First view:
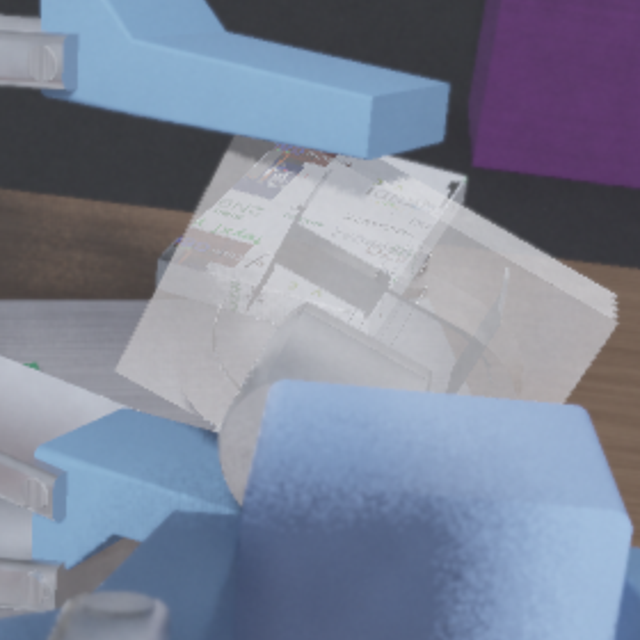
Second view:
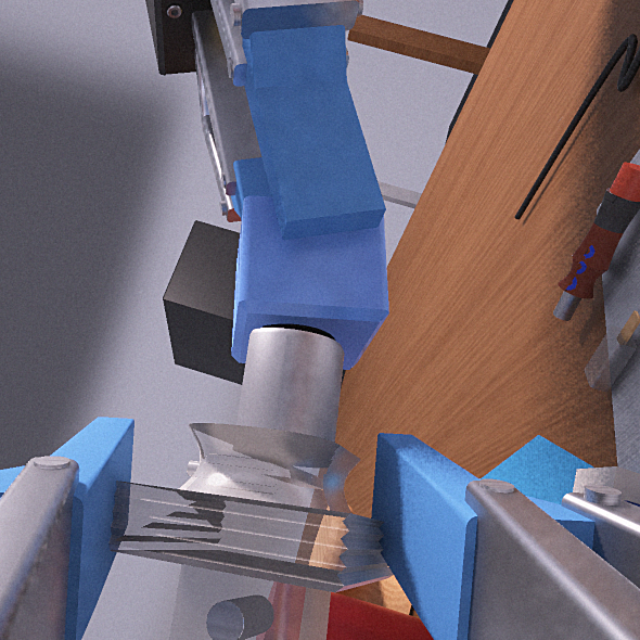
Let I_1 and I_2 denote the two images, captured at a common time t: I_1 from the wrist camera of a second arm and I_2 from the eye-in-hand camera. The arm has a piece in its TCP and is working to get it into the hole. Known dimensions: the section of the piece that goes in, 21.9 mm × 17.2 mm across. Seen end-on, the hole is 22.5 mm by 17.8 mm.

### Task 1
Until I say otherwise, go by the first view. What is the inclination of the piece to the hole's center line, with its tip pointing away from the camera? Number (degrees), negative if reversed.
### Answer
5
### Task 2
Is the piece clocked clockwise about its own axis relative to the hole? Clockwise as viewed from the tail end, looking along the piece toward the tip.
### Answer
No
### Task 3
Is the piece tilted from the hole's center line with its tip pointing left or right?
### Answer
Left
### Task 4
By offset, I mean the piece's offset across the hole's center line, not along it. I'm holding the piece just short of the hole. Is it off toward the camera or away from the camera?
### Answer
It's off toward the camera.
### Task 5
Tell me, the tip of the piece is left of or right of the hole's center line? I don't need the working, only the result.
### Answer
Left
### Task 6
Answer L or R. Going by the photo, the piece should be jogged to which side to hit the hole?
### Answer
R
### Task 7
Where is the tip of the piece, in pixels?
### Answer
(310, 461)
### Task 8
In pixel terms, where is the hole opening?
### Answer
(421, 491)
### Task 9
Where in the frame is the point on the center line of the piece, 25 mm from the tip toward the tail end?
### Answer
(348, 371)
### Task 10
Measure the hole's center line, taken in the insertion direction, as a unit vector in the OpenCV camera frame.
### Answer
[0.03, 0.31, -0.95]
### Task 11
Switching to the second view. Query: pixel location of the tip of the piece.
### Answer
(292, 343)
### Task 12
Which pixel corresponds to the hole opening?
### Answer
(287, 343)
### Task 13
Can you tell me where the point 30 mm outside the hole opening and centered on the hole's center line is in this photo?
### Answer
(284, 475)
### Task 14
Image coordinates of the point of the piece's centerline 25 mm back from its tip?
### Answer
(276, 463)
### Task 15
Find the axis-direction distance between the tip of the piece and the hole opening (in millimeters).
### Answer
4.9
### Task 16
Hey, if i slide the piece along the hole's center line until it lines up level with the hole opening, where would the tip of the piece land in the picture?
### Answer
(293, 321)
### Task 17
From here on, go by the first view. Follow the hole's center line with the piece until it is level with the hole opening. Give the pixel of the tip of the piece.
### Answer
(308, 479)
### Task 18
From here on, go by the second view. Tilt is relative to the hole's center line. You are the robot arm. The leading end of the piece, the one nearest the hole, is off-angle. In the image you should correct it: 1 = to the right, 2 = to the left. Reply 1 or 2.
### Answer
2
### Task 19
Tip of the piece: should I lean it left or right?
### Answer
Left.
